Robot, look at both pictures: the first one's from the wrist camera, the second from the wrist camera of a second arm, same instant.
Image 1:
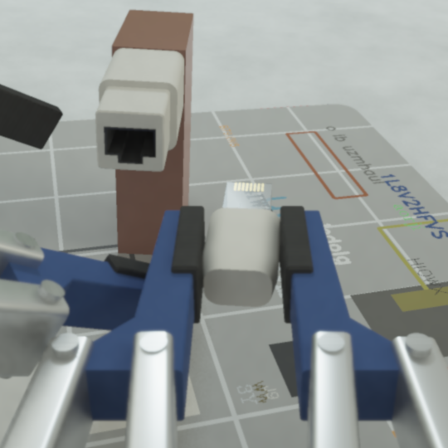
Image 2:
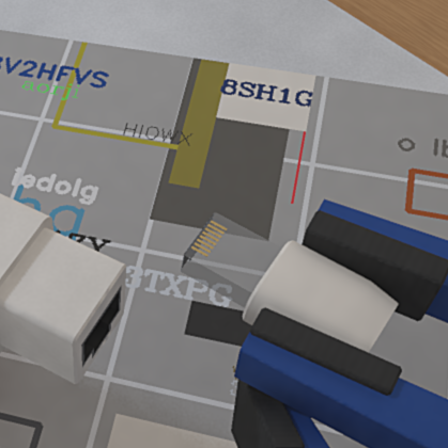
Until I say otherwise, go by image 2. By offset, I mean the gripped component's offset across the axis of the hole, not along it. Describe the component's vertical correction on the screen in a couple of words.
Move it down

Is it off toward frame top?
Yes

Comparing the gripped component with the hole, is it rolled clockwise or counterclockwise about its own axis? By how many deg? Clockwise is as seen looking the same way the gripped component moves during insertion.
Counterclockwise, 3°

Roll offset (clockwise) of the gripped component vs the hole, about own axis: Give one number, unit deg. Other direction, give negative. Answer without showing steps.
-3

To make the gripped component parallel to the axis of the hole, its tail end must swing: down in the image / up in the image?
Up

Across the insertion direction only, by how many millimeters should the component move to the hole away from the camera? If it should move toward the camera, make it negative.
-25.7 mm

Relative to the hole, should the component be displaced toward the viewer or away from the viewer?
Toward the viewer
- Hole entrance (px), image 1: (130, 142)
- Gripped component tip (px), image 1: (249, 193)
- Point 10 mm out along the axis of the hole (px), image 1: (124, 160)
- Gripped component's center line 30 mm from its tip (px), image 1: (240, 266)
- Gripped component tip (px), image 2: (197, 241)
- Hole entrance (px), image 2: (101, 326)
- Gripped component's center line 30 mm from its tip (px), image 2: (338, 319)
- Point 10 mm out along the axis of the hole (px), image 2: (153, 352)
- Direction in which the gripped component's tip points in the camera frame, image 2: [-0.80, -0.51, 0.32]
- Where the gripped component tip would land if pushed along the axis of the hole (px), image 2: (180, 234)
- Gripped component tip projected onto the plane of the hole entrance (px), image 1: (249, 186)
